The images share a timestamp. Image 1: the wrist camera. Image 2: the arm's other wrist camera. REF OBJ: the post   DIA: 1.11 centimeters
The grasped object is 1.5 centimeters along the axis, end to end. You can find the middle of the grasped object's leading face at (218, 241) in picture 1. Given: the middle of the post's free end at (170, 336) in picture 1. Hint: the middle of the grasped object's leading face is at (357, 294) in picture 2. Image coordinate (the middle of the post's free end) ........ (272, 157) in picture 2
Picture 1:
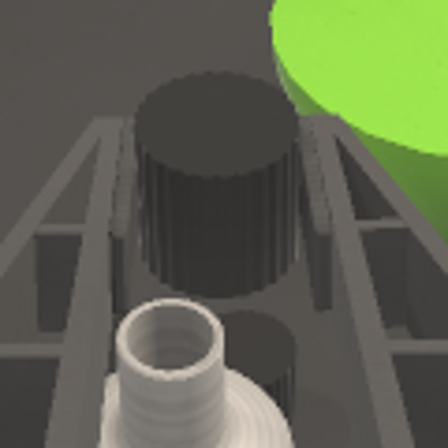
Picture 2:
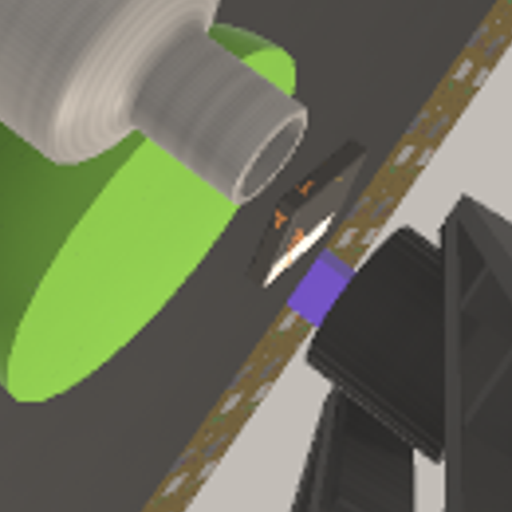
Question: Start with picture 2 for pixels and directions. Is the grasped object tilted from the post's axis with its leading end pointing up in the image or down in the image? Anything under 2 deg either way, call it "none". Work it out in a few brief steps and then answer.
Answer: Leading end at (357, 294)
10 mm back along its center line: (445, 361)
If it were straight, that would be at (445, 361)
The difference has a component of 0.0 px down in the image
At about 11.26 px/mm, that's 0.0 / 11.26 = 0.0 mm
Its back end leans asin(0.0 / 10) = 0° that way
Answer: none
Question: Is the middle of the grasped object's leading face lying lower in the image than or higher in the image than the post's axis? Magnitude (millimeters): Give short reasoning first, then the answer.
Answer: Leading end at (357, 294), post at (272, 157)
Gap along the axis ≈ 14.0 mm
Pushed straight on, it lands at (238, 203)
Its miss has a component of 56.8 px down in the image
Scale that way ≈ 10.81 px/mm
Offset = 56.8 / 10.81 = 5.3 mm
Answer: 5.3 mm lower
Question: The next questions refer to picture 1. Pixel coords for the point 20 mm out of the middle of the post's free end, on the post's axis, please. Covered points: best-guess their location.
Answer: (164, 187)
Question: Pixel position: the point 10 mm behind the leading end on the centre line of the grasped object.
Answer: (217, 162)
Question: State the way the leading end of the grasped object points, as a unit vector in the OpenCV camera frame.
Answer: [0.03, 0.86, 0.51]
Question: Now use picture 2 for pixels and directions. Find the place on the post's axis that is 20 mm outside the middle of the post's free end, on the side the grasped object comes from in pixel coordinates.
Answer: (444, 286)
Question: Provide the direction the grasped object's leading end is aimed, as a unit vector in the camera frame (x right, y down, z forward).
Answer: [-0.79, -0.56, 0.25]
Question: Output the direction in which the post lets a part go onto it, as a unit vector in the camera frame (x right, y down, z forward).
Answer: [-0.79, -0.56, 0.25]
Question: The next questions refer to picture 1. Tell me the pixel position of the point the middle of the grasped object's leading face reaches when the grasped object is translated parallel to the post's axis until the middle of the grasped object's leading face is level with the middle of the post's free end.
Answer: (220, 345)
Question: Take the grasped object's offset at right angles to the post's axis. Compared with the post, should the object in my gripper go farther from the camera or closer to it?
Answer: It should go farther from the camera.
